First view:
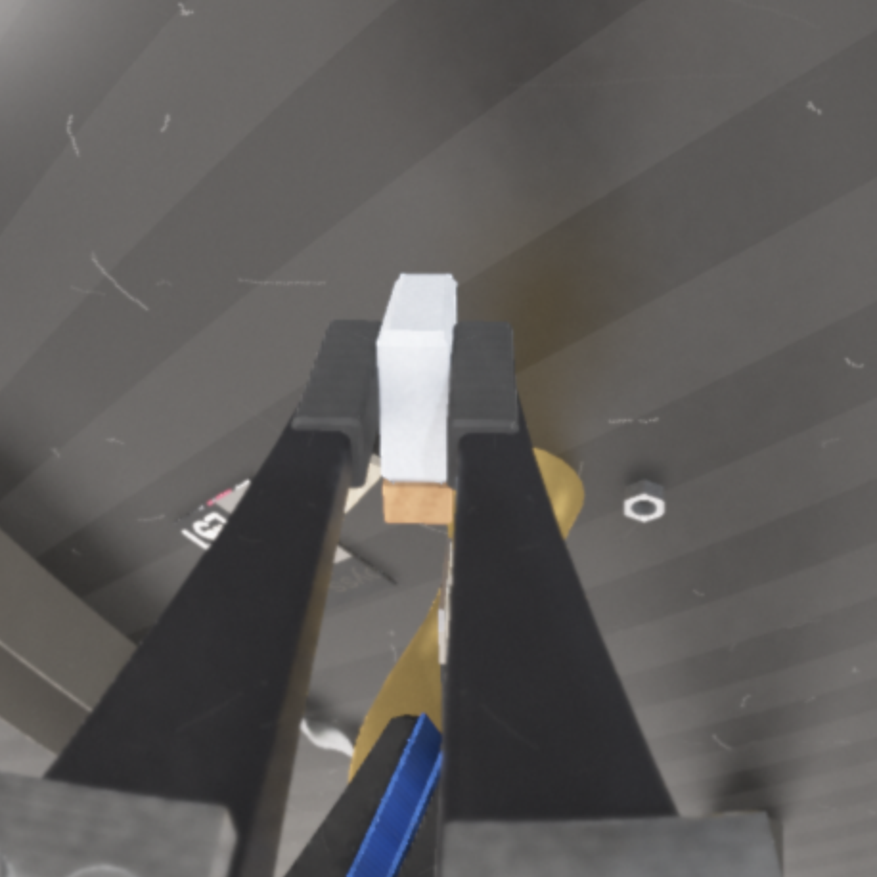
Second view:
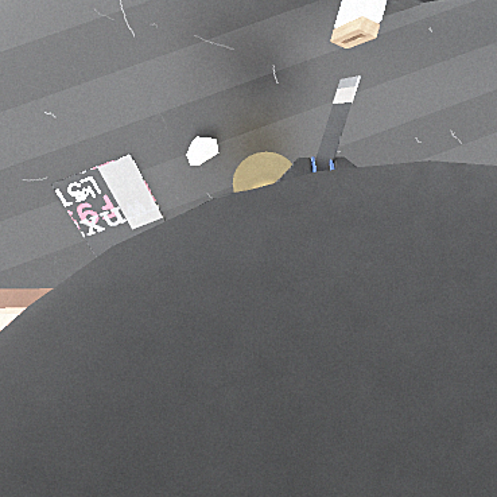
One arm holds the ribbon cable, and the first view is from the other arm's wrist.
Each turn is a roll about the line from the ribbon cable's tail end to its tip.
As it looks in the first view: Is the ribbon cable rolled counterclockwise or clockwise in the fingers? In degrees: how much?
Counterclockwise, 21.1 degrees
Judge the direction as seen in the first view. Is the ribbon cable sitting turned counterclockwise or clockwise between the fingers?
Counterclockwise
